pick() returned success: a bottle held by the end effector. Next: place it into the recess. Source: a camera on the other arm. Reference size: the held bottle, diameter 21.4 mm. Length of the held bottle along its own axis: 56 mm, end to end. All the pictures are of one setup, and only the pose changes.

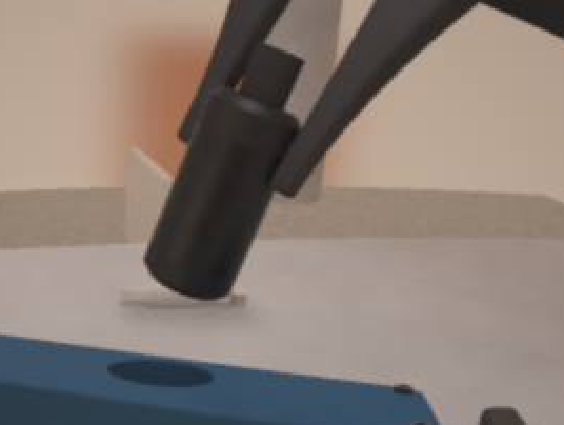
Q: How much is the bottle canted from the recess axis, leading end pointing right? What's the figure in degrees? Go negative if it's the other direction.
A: -15.9
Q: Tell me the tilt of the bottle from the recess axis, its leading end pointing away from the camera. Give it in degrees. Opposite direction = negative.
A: 13.6
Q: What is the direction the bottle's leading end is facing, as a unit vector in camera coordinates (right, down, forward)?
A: [-0.38, 0.85, 0.37]
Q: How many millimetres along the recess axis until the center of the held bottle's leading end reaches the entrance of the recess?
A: 20.3 mm

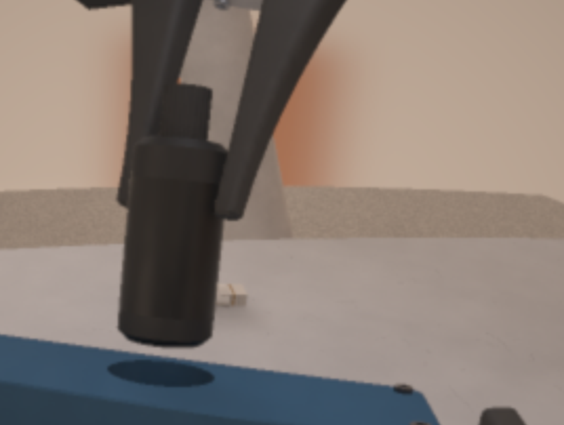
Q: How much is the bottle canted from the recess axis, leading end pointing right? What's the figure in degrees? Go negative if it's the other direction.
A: 0.0
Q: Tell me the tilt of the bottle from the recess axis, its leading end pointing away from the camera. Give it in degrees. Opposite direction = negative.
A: 0.0
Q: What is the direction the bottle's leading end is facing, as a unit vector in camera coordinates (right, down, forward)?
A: [-0.10, 0.98, 0.18]
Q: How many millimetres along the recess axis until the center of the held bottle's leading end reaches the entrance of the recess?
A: 7.5 mm
